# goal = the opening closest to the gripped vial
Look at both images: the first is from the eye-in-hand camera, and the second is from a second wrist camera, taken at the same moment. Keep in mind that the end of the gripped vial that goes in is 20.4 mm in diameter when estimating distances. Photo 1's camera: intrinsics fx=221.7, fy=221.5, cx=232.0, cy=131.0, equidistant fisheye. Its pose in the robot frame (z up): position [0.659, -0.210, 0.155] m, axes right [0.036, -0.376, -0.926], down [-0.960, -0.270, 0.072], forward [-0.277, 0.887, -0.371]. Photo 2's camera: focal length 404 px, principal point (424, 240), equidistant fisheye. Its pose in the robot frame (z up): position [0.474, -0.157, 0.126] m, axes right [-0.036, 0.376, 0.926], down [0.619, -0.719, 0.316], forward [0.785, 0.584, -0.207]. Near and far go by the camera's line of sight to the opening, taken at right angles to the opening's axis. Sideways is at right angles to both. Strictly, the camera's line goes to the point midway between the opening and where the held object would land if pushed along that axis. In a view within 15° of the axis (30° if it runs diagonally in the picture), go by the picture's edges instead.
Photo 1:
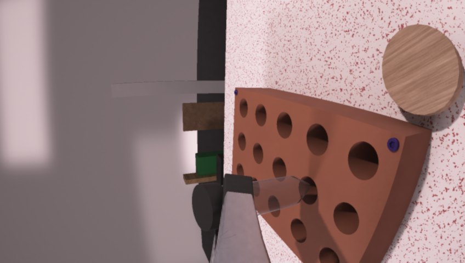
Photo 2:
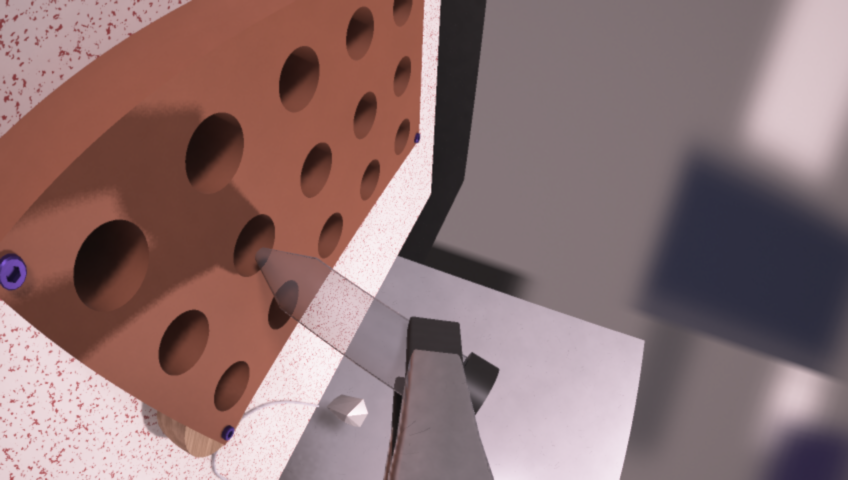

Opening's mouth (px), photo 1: (307, 190)
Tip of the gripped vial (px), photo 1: (307, 186)
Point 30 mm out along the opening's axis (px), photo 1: (274, 199)
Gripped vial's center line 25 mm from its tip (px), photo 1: (284, 192)
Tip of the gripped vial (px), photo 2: (260, 254)
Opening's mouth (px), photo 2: (255, 246)
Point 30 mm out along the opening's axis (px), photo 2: (331, 277)
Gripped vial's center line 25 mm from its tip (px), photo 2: (315, 295)
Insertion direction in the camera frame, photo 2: [-0.93, -0.32, 0.21]
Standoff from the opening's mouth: 0.8 mm
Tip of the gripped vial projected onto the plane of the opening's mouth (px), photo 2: (258, 253)
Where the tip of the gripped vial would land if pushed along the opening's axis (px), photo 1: (308, 186)
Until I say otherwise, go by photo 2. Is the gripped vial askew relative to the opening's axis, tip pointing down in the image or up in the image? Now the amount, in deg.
12.1° up
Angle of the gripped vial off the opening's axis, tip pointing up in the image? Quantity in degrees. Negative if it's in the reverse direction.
12.1
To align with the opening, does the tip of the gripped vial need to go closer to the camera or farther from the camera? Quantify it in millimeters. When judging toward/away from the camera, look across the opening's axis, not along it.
3.4 mm closer
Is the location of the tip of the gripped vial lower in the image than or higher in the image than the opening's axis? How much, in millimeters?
1.8 mm lower
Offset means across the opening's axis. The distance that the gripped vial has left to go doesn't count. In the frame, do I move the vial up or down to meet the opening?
up
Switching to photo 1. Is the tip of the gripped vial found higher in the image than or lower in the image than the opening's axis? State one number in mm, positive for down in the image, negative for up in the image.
-3.0
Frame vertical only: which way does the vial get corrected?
Toward the bottom
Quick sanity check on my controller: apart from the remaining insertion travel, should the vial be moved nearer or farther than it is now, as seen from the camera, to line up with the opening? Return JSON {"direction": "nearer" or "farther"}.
{"direction": "farther"}
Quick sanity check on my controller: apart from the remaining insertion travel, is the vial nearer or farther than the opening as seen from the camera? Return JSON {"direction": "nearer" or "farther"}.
{"direction": "nearer"}
